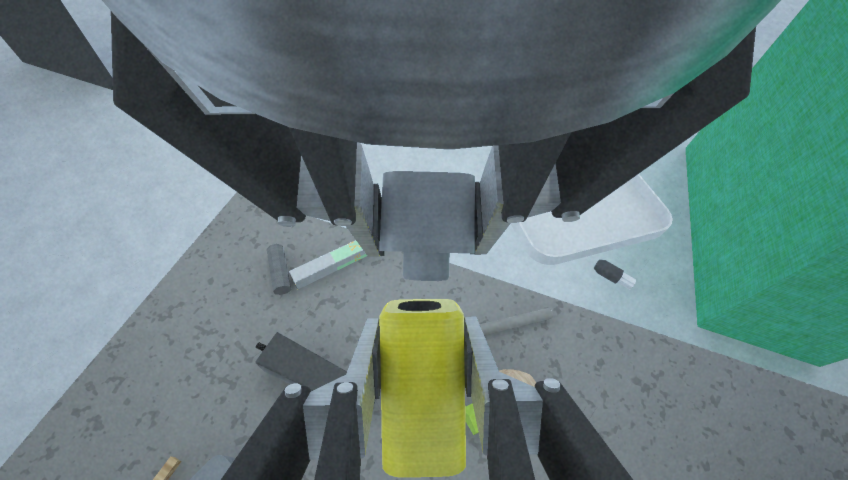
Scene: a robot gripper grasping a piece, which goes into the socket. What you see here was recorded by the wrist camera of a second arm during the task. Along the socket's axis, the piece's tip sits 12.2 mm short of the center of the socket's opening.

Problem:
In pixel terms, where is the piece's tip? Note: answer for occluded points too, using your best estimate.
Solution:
(425, 278)

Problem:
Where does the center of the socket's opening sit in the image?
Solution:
(419, 305)

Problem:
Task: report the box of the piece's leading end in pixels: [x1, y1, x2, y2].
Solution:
[403, 275, 447, 281]

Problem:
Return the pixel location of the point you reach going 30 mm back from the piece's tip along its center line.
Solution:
(427, 197)

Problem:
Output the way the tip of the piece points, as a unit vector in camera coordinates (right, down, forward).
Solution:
[-0.03, 1.00, -0.01]

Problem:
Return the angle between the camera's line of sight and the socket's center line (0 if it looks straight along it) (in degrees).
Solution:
80°

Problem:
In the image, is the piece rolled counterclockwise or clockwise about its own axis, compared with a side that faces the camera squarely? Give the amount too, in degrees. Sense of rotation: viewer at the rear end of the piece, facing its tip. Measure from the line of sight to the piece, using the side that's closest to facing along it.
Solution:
Counterclockwise, 1°

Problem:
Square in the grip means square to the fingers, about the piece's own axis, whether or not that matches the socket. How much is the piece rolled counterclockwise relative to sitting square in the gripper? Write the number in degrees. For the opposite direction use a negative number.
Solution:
0

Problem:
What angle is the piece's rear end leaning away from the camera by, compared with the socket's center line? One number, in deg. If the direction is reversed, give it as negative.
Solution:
+1

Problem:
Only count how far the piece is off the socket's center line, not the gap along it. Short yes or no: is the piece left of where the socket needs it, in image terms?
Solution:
No

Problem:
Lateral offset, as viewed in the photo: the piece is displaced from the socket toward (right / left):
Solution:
Right

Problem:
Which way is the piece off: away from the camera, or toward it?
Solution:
toward

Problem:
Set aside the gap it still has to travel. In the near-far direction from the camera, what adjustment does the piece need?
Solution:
Move it farther from the camera.

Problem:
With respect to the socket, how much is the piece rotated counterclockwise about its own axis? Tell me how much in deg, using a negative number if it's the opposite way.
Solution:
0
